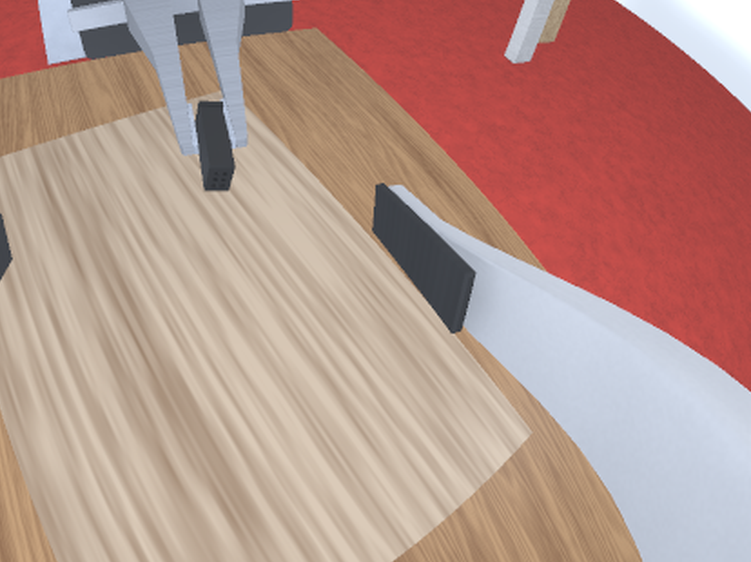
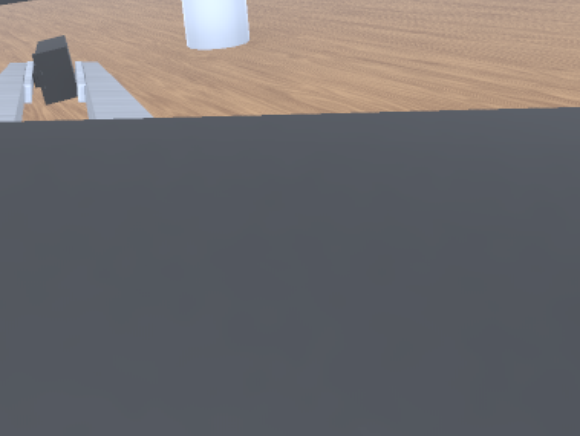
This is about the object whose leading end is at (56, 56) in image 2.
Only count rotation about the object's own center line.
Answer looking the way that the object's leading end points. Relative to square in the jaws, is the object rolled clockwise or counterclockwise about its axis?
Counterclockwise
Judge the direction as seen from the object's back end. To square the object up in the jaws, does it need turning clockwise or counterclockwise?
Clockwise
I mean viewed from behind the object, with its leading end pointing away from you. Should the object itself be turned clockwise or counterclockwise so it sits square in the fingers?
Clockwise
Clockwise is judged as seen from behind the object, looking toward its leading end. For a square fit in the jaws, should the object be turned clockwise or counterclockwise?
Clockwise
